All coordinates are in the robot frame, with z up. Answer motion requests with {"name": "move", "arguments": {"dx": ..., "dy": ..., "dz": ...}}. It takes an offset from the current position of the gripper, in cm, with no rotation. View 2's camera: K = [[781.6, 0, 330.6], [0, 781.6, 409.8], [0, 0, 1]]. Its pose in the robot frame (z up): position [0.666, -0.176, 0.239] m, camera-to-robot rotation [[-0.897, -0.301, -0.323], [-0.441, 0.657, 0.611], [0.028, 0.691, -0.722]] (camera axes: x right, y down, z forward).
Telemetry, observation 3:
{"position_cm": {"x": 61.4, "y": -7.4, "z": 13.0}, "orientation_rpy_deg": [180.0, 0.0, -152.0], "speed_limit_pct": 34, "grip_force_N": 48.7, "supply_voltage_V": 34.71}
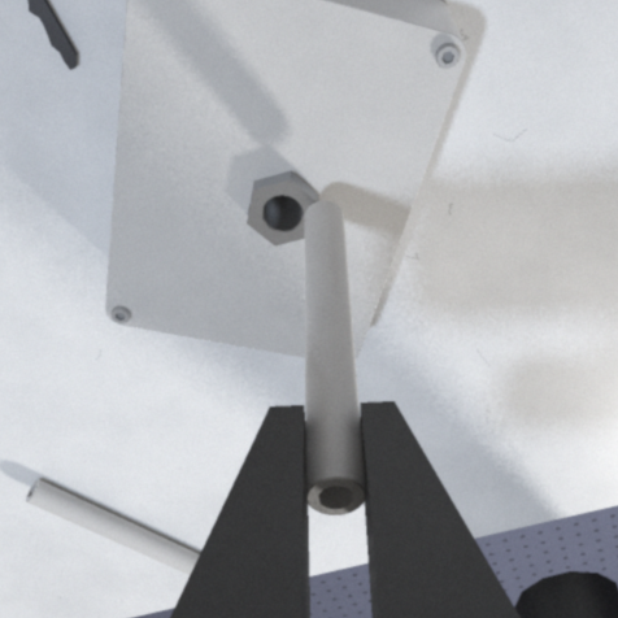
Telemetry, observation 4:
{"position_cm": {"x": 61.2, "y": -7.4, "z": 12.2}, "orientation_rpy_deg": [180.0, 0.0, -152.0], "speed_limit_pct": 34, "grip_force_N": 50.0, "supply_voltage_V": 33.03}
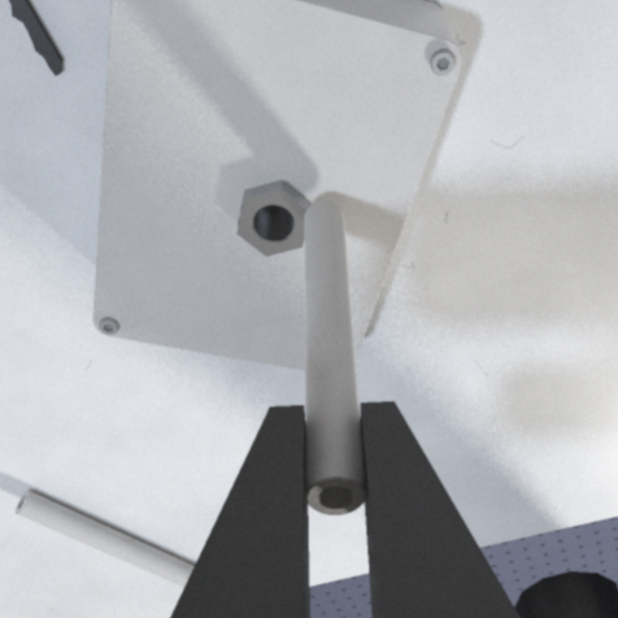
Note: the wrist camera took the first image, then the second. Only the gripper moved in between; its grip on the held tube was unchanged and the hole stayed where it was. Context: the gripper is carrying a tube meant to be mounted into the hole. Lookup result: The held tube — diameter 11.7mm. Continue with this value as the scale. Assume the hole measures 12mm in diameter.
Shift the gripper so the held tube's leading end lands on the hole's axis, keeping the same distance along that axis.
{"name": "move", "arguments": {"dx": 1.2, "dy": 0.9, "dz": 0.0}}
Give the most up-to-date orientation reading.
[180.0, 0.0, -152.0]
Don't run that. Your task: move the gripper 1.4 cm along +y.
{"name": "move", "arguments": {"dx": 0.0, "dy": 1.4, "dz": 0.0}}
